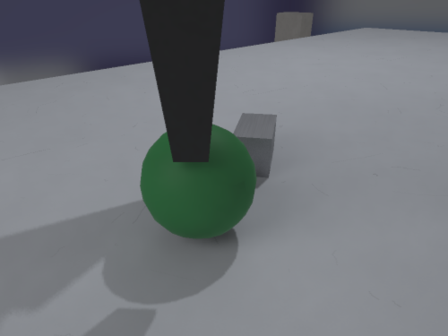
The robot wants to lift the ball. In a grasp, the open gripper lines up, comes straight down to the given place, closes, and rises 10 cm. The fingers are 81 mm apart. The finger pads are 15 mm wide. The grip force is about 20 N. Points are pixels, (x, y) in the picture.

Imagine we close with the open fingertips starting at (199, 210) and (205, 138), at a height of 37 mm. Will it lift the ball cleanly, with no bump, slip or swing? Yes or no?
Yes
